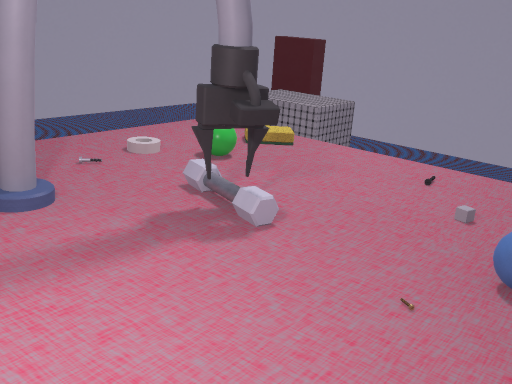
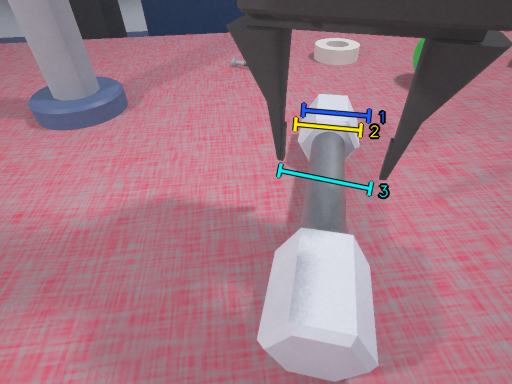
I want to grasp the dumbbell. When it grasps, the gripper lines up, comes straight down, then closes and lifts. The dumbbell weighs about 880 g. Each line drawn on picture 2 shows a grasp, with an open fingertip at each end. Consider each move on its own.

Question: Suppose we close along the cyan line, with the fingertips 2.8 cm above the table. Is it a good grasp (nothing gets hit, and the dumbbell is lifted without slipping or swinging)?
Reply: No

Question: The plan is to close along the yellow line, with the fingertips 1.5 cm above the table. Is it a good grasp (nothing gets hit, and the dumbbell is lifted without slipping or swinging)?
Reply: No.
